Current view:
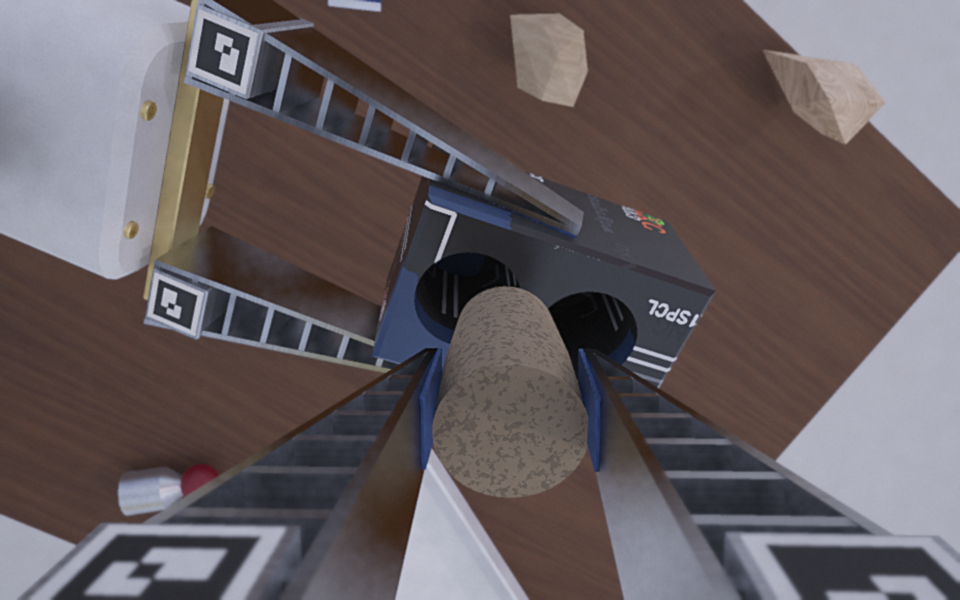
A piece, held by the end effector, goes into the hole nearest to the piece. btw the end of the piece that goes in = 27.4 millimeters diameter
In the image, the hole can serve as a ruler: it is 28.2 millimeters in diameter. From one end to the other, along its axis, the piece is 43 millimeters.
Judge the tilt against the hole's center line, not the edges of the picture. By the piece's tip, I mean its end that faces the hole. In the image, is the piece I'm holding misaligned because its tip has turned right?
Yes

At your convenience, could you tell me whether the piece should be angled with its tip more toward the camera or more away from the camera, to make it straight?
Toward

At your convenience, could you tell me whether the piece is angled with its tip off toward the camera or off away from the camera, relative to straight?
Away

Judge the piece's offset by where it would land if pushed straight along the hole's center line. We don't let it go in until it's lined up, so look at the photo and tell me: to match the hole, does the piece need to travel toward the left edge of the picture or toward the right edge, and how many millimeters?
Toward the left edge, 8.7 mm

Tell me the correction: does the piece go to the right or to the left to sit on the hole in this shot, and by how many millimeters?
To the left, 8.7 millimeters
